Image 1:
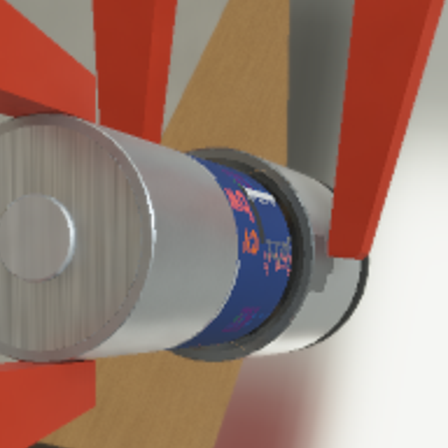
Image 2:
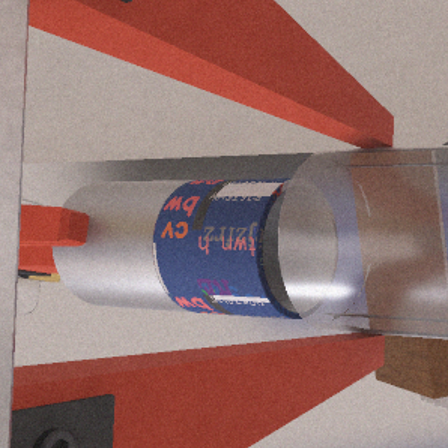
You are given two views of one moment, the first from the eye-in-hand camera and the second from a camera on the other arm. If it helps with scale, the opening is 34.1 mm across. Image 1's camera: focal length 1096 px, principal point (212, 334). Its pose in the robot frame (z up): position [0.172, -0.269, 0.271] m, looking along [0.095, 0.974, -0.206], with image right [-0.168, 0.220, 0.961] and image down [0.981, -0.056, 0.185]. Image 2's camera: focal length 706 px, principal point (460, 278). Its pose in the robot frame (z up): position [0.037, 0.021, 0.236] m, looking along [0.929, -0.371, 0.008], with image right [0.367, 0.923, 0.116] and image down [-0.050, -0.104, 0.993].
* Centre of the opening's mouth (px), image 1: (210, 254)
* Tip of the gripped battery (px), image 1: (205, 255)
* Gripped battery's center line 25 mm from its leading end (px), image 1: (150, 249)
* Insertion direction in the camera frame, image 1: [0.35, -0.03, 0.94]
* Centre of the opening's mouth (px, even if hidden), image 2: (331, 240)
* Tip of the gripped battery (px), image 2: (302, 249)
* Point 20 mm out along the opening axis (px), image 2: (259, 239)
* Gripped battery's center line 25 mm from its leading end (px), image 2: (216, 247)
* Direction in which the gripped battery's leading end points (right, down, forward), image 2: [0.93, 0.04, -0.37]
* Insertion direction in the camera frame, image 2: [0.93, 0.04, -0.37]
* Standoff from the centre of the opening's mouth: 7.8 mm
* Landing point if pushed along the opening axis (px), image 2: (331, 249)
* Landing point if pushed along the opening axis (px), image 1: (220, 257)
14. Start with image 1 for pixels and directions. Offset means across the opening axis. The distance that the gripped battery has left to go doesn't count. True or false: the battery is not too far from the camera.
True
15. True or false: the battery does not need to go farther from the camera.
False
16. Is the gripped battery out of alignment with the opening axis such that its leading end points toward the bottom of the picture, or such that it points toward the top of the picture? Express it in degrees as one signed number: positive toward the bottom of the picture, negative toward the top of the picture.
-0.1
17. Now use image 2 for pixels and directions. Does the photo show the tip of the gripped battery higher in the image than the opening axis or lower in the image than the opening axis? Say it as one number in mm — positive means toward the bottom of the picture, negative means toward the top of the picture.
2.1
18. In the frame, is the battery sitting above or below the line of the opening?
Below
